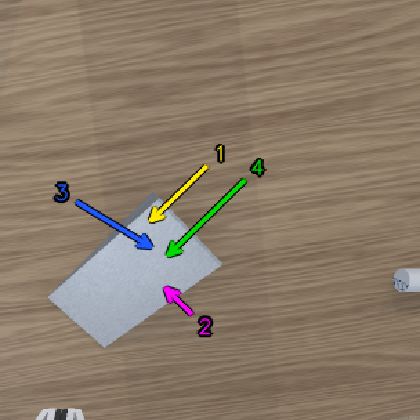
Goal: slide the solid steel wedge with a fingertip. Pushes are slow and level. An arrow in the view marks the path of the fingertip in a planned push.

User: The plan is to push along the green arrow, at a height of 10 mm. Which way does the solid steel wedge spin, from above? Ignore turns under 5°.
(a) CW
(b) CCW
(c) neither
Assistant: a
